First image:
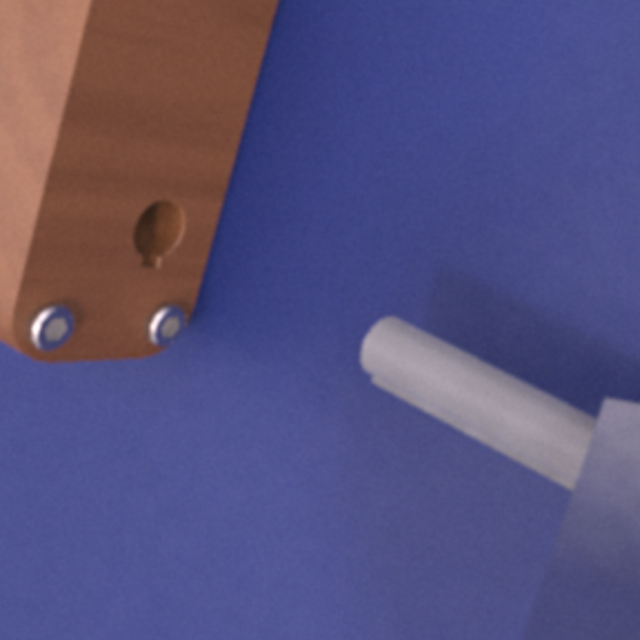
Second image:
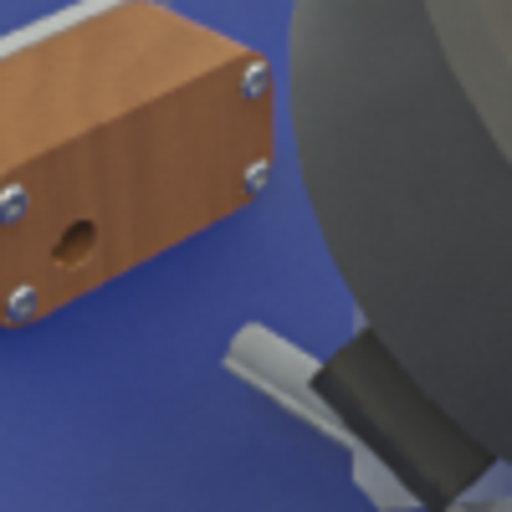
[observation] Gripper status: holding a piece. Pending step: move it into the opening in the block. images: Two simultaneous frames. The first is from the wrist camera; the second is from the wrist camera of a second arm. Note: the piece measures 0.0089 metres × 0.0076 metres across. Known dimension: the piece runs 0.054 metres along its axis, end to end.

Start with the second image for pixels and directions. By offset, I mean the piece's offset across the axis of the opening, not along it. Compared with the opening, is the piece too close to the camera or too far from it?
Too close
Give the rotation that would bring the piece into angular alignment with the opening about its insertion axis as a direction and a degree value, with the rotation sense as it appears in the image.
clockwise 16 deg
